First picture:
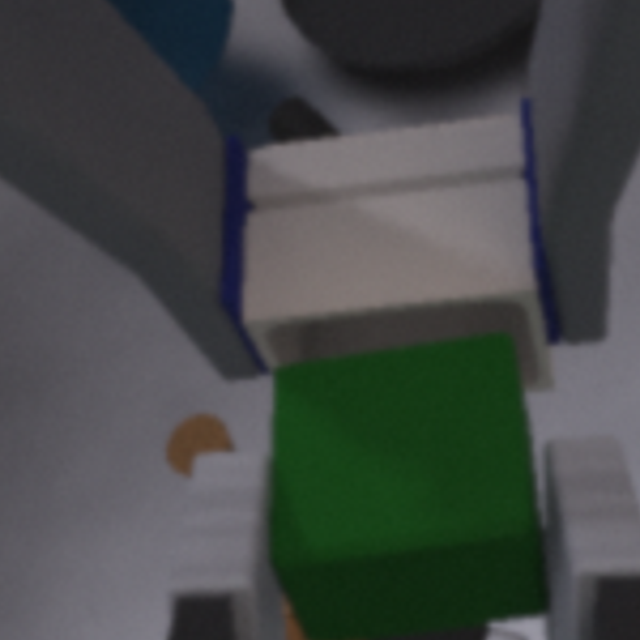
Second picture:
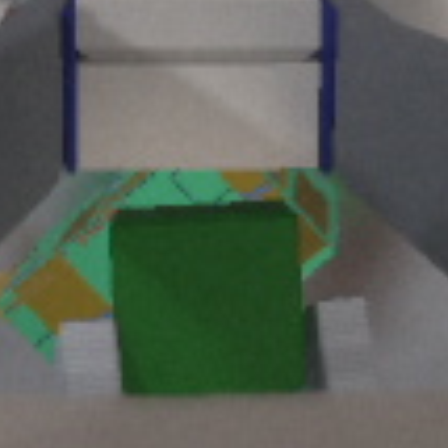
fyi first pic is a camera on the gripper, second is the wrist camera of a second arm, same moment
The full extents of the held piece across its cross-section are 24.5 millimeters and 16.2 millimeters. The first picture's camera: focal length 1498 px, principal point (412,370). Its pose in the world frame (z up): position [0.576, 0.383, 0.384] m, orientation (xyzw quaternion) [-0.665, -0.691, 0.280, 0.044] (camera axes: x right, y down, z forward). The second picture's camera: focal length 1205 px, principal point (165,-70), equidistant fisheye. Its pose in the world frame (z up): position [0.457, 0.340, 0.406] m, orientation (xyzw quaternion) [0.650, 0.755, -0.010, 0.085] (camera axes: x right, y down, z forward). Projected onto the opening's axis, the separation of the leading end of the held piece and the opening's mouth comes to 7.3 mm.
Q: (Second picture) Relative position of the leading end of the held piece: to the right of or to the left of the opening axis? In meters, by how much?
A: right, 0.001 m
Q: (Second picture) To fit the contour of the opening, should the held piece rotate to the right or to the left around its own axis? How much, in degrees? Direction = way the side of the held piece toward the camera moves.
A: 0 degrees
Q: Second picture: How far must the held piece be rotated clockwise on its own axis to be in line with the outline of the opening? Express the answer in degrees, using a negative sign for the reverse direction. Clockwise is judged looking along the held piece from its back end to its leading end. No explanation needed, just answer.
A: 0
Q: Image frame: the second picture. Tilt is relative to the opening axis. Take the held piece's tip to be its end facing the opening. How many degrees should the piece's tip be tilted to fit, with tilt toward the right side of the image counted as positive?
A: 3°
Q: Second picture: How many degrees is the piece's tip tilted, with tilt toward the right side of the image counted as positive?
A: -3°
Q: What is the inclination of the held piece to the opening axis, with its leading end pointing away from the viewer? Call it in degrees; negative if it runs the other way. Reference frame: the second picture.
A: +12
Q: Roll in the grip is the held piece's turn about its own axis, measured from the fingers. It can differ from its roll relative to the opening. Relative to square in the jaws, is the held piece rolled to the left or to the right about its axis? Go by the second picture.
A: left
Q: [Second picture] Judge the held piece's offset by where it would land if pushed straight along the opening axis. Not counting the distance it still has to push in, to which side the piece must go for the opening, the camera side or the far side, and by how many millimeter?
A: To the far side, 6 mm.
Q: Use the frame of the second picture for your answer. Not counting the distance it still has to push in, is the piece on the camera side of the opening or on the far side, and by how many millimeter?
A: On the camera side, 6 mm.
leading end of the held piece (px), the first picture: (405,392)
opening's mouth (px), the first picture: (406,357)
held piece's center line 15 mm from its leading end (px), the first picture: (410,509)
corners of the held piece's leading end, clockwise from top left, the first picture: (282,364), (503,330), (521,419), (315,449)
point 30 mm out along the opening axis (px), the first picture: (412,618)
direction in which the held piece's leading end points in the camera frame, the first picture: [-0.04, -0.75, 0.66]
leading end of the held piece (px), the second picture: (201,209)
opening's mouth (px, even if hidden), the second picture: (195,146)
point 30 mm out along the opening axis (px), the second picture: (194,344)
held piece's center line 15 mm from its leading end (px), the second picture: (207,317)
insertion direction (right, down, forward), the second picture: [0.00, -1.00, -0.09]
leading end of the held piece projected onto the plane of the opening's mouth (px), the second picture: (201,157)
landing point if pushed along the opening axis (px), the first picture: (403,331)
